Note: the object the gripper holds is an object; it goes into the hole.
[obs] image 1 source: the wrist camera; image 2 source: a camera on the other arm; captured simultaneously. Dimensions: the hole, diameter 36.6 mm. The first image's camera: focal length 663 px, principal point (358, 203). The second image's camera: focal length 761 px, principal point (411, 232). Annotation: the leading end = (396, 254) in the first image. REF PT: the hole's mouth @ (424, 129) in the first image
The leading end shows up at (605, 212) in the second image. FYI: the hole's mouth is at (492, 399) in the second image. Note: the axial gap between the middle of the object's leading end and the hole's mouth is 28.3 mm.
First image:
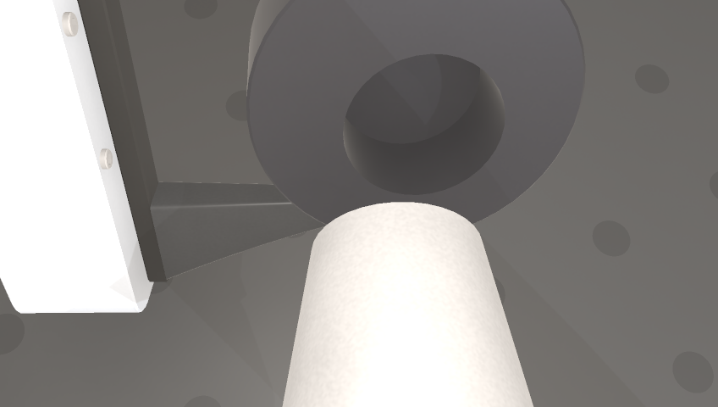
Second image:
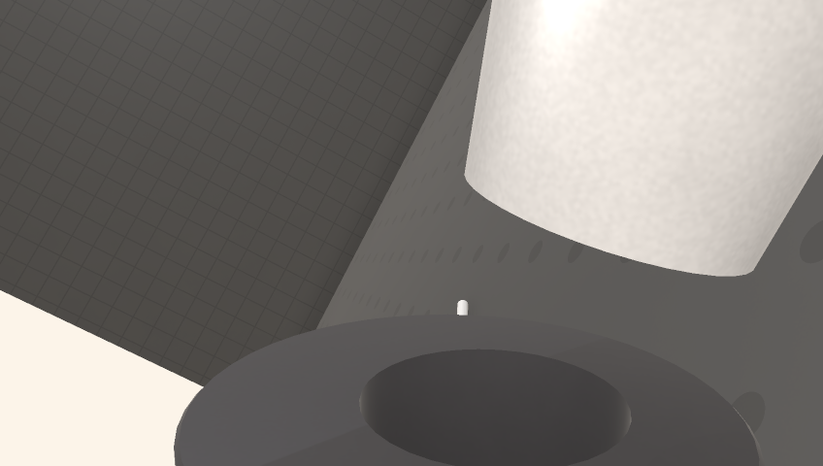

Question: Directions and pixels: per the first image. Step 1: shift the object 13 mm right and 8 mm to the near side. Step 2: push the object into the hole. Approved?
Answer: No. Swing the object's rear end 8.6° right and 12.2° to the near side, pivoting on its leading end. Then make that move, and push it straight in.
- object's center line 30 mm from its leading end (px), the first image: (405, 401)
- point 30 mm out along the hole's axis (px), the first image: (453, 214)
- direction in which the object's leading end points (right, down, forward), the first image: [-0.01, -0.79, 0.61]
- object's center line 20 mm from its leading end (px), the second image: (666, 41)
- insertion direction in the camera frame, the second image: [-0.01, 0.97, 0.23]
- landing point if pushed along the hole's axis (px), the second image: (589, 435)
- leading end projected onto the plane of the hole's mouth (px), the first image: (378, 171)
